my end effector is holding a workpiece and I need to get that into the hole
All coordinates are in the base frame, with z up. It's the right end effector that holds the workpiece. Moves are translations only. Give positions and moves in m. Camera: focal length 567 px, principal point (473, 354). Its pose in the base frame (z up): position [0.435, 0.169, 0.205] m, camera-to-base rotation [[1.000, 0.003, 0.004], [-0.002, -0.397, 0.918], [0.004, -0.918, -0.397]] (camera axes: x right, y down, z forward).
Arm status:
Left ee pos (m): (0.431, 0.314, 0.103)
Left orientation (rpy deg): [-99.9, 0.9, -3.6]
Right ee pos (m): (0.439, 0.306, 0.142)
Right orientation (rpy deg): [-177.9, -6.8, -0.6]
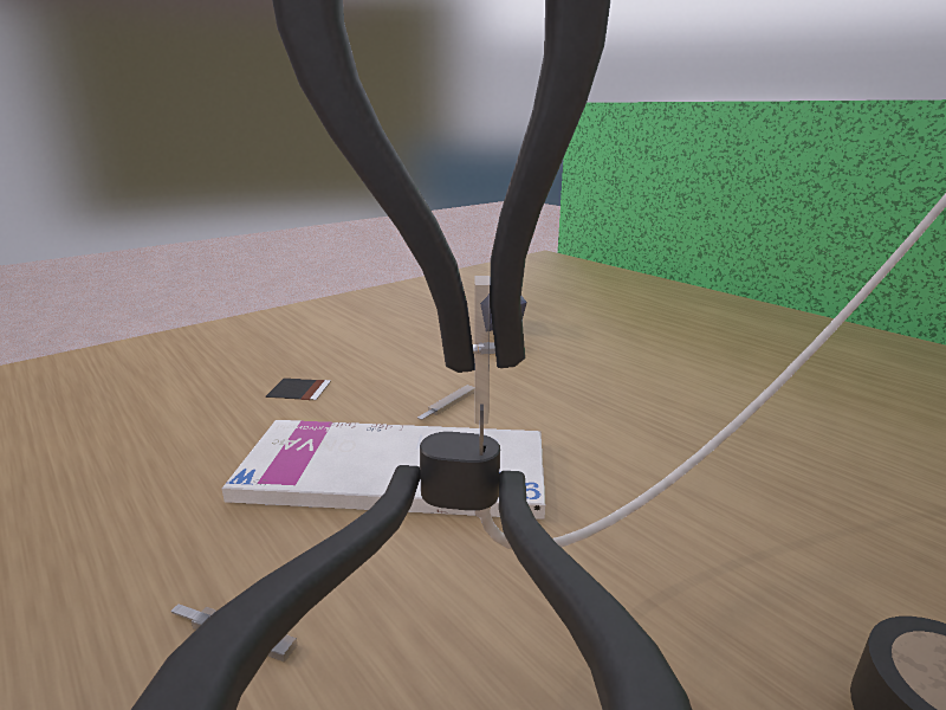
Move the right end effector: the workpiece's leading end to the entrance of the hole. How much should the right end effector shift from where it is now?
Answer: (0.001, 0.003, -0.001)
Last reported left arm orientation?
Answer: [-99.9, 0.9, -3.6]
